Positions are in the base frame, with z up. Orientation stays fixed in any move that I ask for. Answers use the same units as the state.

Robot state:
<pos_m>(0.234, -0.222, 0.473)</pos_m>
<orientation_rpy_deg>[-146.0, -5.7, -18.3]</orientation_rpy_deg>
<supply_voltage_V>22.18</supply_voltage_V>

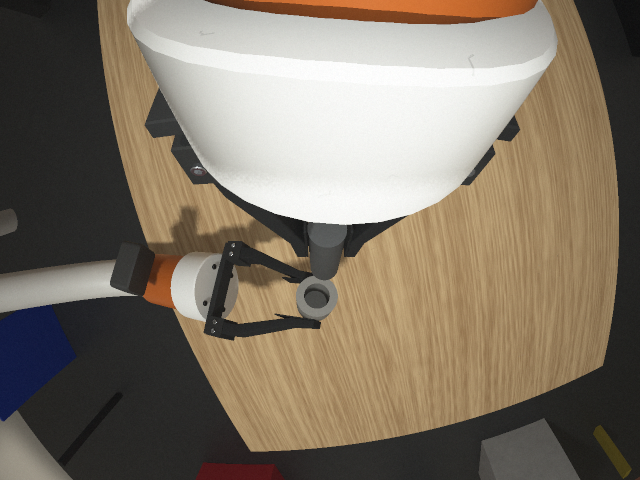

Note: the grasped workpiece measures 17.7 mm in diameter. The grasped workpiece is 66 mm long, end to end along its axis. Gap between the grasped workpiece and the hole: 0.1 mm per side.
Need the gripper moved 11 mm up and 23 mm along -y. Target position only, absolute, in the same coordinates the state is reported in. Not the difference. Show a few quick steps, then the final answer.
Now at (0.234, -0.222, 0.473)
Move by (0.000, -0.023, 0.011)
x: 0.234 + 0.000 = 0.234
y: -0.222 - 0.023 = -0.245
z: 0.473 + 0.011 = 0.484
So: (0.234, -0.245, 0.484)
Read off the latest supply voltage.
22.18 V
